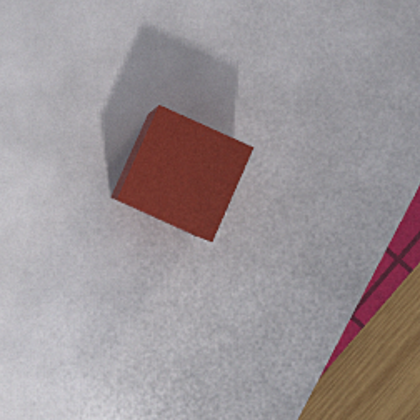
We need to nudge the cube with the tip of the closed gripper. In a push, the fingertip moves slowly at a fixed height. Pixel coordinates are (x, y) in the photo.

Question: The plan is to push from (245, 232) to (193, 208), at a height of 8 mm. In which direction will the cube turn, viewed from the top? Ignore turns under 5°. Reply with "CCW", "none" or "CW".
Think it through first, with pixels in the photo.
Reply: In the photo, it goes mostly left.
The center of mass is at (178, 173). Projected to the push's height, it's at (173, 174).
The push's line passes below the center of mass.
Pushing left, below the center of mass, turns it clockwise.
Answer: CW
